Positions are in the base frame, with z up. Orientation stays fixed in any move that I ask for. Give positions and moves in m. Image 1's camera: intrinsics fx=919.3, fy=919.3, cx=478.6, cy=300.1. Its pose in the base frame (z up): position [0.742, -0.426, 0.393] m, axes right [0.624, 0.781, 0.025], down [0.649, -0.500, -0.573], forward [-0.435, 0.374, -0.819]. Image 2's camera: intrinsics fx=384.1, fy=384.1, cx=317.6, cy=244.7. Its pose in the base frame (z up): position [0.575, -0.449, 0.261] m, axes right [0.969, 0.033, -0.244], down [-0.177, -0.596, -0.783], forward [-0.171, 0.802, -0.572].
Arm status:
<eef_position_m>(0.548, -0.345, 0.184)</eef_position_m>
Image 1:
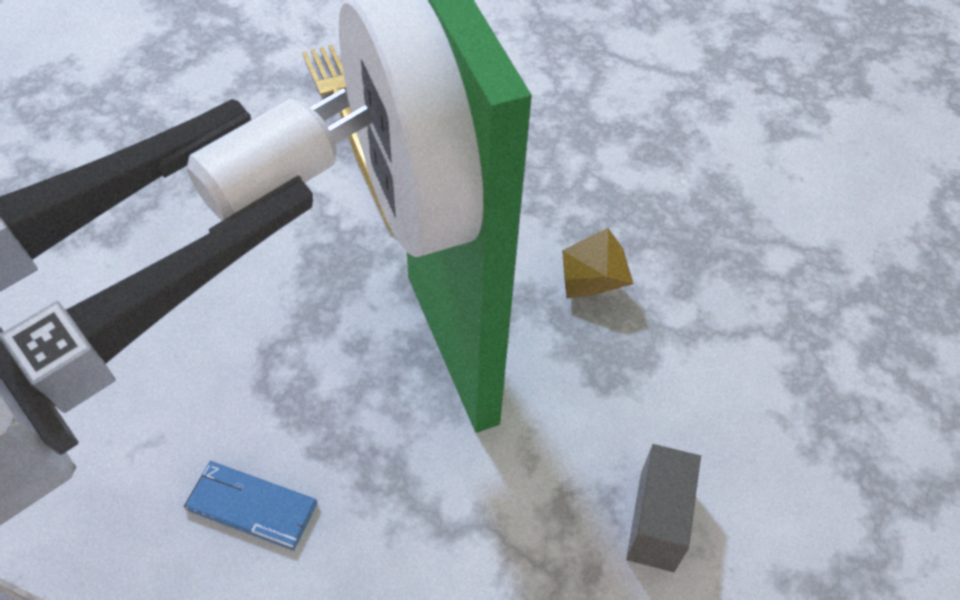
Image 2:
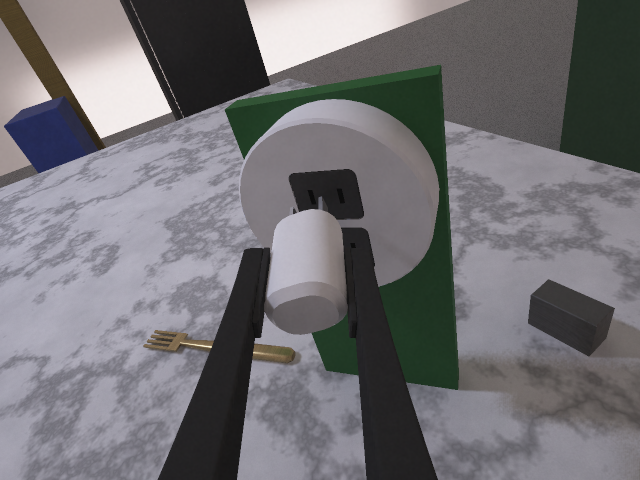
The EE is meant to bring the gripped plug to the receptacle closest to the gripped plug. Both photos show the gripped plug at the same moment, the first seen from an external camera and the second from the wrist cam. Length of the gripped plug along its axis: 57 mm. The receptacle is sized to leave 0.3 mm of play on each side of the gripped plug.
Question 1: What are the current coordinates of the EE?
(0.548, -0.345, 0.184)
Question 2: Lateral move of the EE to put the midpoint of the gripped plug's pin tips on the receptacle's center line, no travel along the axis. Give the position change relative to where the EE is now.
(0.007, -0.002, 0.002)
